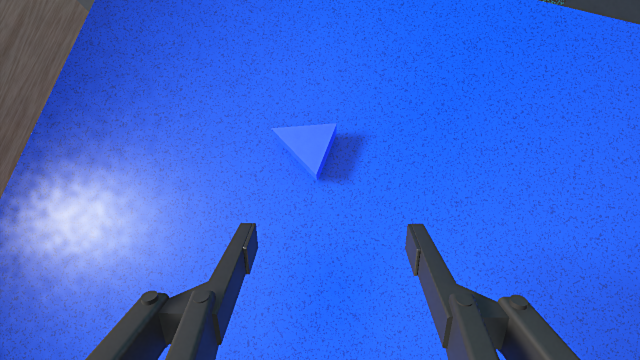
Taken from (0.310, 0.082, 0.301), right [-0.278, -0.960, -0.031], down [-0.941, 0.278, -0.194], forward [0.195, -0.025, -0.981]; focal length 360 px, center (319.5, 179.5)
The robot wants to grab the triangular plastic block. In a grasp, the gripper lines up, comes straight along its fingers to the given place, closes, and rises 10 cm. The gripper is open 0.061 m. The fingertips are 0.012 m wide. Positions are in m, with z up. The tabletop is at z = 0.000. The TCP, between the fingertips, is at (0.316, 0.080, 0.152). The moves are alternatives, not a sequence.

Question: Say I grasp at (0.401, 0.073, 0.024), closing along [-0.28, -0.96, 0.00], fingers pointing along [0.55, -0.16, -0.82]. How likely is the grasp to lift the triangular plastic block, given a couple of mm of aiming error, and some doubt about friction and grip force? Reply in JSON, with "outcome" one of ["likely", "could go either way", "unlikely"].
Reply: {"outcome": "unlikely"}

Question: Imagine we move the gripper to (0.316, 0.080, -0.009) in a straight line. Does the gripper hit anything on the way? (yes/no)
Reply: yes

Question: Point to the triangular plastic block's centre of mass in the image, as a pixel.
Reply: (308, 146)

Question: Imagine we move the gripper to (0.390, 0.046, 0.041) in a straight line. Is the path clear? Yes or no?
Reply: Yes

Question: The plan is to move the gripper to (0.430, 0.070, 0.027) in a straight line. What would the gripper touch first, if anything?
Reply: Nothing

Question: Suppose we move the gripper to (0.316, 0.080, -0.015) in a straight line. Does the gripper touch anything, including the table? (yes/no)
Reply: yes

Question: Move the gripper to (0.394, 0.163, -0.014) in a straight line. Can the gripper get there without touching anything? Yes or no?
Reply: No
